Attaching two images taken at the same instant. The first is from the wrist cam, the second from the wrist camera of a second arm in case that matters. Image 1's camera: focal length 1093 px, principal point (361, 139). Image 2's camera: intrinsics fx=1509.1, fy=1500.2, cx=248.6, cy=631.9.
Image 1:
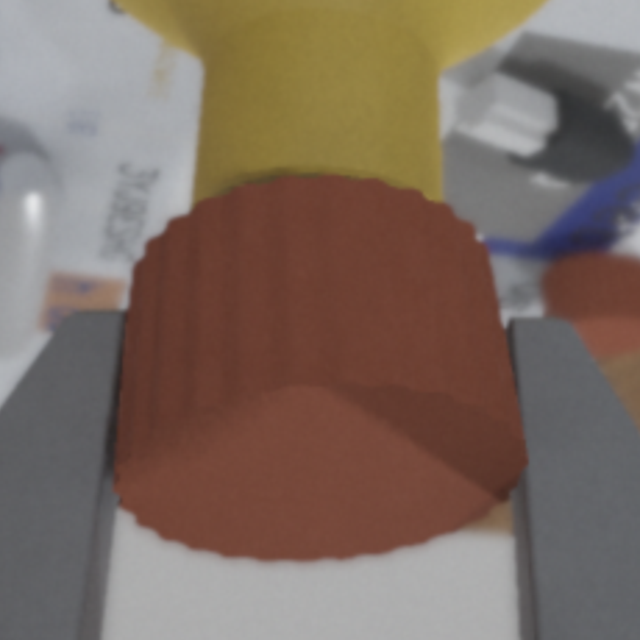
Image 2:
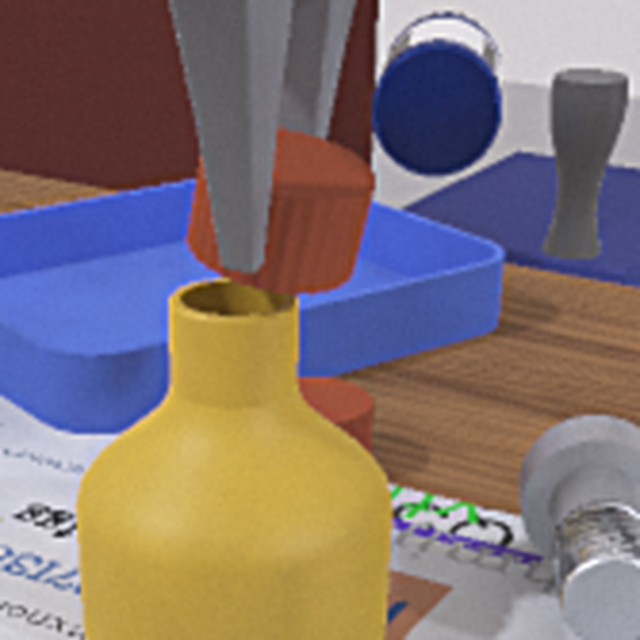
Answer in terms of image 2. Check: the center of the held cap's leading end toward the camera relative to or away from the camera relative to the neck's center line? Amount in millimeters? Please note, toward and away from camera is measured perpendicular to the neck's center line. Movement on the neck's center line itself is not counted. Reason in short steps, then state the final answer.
Image 2: leading end at (270, 254), neck at (233, 297)
Image 1: leading end at (313, 290), neck at (316, 230)
Let g be the gap along the axis, d the offset away from image 2's camera, and s the offset to the right in image 2
s ≈ 6.5 mm
In image 2 it looks 7.6 mm out along the axis: 0.95 g + 0.32 d = 7.6
In image 1 it looks -0.1 mm across the axis (right is positive): -0.96 d - 0.29 s = -0.1
Solving: g = 8.6 mm, d = -1.9 mm
=> Toward, 1.9 mm
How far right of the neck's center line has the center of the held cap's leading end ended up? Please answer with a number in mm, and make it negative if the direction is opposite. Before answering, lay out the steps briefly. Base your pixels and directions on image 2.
Leading end at (270, 254), neck at (233, 297)
Gap along the axis ≈ 8.7 mm
Pushed straight on, it lands at (270, 301)
Its miss has a component of 36.4 px right
Scale that way ≈ 5.55 px/mm
Offset = 36.4 / 5.55 = 6.6 mm
=> +6.6
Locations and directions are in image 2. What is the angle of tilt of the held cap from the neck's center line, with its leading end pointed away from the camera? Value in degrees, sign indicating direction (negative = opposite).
+8
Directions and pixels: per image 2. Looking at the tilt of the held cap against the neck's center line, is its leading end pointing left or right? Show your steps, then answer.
Leading end at (270, 254)
10 mm back along its center line: (281, 200)
If it were straight, that would be at (271, 197)
The difference has a component of 10.5 px right
At about 5.79 px/mm, that's 10.5 / 5.79 = 1.8 mm
Its back end leans asin(1.8 / 10) = 10° that way, so its leading end points left
=> Left
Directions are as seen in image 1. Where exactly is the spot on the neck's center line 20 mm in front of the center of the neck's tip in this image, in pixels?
(309, 447)
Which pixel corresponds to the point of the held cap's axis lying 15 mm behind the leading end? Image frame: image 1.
(322, 458)
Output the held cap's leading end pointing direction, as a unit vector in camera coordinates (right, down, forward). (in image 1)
[-0.07, -0.75, 0.66]
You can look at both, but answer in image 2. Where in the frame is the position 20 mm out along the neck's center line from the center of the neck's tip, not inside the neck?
(233, 186)
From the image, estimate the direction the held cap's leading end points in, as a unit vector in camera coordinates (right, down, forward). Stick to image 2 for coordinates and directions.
[-0.18, 0.76, 0.62]
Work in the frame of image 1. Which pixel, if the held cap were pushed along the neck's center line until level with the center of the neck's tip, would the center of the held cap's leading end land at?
(316, 197)
